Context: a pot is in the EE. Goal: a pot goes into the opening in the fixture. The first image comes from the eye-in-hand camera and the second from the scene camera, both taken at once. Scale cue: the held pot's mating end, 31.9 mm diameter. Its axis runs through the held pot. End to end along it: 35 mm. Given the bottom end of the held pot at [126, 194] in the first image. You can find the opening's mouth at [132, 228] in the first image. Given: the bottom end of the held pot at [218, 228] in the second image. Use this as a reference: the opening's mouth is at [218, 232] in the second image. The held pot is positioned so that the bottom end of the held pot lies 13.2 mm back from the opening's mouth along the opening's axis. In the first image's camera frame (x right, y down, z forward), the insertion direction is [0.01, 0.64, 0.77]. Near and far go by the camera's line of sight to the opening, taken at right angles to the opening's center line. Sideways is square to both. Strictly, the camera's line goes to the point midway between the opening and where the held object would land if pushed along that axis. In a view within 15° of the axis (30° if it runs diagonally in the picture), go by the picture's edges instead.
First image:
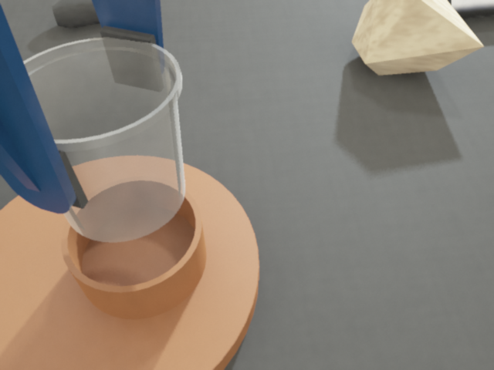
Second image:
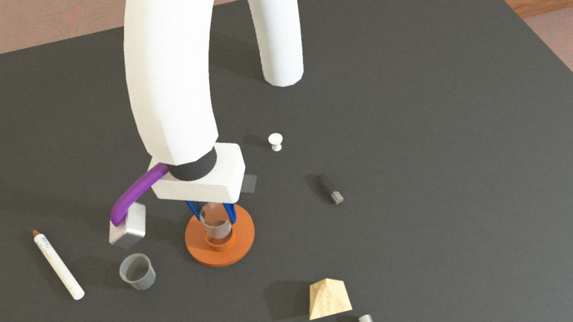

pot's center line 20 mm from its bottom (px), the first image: [106, 137]
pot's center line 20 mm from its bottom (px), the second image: [216, 220]
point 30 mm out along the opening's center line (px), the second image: [214, 221]
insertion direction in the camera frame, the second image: [0.07, 0.59, 0.80]
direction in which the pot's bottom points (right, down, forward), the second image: [0.01, 0.62, 0.78]
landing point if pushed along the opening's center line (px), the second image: [220, 232]
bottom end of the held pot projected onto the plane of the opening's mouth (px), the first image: [135, 222]

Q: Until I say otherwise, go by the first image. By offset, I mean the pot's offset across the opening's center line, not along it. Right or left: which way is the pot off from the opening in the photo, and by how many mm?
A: Right, 1.5 mm

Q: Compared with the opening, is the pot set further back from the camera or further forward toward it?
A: Further back

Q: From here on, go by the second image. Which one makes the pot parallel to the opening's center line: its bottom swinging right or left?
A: right
